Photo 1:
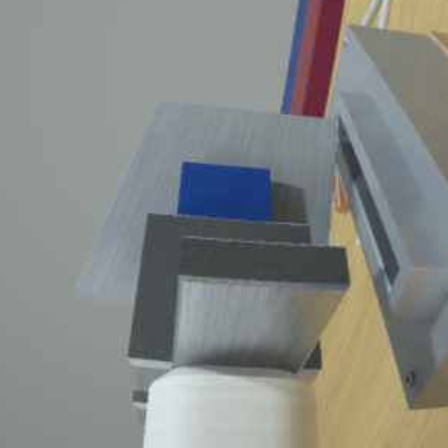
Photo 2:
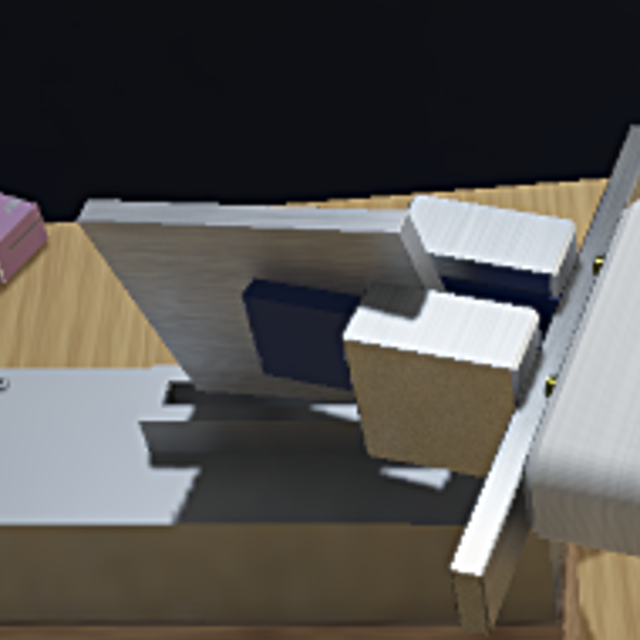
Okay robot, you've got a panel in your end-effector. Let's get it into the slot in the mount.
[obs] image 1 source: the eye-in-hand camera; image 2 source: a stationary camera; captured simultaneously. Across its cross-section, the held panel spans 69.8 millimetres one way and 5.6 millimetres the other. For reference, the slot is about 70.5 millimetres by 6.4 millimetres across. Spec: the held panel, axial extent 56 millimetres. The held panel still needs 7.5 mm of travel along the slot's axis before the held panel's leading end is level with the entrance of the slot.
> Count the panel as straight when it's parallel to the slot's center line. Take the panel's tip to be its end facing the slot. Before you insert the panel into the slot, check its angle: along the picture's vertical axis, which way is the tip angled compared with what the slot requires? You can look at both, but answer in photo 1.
Down
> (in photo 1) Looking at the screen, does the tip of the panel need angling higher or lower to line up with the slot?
Higher
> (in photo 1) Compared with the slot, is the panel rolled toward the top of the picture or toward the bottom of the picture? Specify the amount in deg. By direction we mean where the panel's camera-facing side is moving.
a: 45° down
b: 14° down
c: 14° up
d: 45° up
b
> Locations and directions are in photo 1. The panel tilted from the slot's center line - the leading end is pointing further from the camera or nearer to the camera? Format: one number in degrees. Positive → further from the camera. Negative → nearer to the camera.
-13
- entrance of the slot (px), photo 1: (359, 185)
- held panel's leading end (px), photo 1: (330, 216)
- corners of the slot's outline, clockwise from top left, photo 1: (337, 112), (398, 268), (389, 289), (333, 129)
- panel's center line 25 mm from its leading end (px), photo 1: (235, 204)
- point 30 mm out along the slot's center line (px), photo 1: (247, 175)
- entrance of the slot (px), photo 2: (325, 393)
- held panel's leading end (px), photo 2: (342, 390)
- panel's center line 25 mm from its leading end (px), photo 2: (299, 318)
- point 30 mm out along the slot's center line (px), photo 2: (304, 294)
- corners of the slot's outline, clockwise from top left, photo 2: (170, 382), (484, 383), (482, 404), (165, 403)
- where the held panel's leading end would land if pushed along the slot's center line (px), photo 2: (347, 414)
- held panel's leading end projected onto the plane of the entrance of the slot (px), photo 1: (358, 217)
